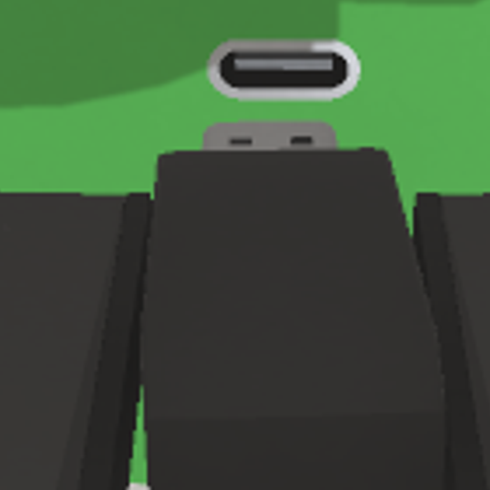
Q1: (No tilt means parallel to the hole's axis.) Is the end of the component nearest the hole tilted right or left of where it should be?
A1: left
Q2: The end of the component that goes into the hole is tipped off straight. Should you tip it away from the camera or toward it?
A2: toward
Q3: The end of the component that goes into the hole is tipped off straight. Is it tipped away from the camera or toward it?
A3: away
